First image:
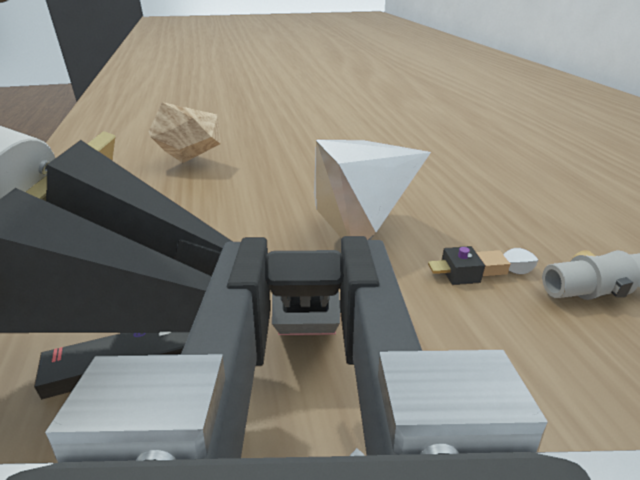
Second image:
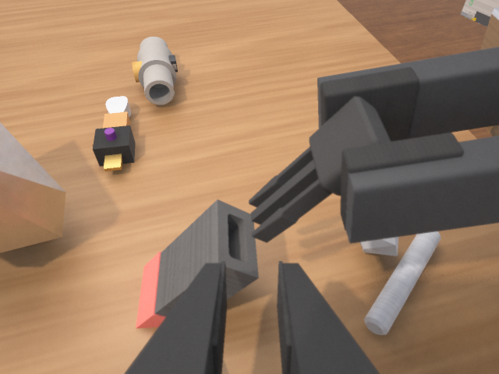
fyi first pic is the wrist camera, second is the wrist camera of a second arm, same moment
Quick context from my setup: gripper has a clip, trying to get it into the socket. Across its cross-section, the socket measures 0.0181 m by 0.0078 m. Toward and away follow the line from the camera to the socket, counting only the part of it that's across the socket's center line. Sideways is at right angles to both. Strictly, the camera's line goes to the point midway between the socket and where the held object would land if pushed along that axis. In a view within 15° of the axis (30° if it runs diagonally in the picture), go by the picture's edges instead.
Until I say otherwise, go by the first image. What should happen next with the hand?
It's lined up and straight, so guide it straight in.
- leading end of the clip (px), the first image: (305, 298)
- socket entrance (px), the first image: (305, 302)
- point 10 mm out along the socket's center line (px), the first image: (305, 298)
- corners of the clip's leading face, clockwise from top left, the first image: (285, 289), (325, 289), (325, 306), (284, 307)
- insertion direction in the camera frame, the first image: [-0.02, 0.30, 0.95]
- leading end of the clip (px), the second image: (257, 221)
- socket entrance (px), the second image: (237, 237)
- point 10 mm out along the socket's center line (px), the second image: (255, 222)
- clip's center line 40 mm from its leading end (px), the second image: (351, 144)
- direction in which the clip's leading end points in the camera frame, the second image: [-0.62, 0.55, 0.56]
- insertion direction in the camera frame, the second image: [-0.62, 0.55, 0.56]
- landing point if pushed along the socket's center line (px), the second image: (237, 237)
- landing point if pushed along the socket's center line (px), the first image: (305, 302)
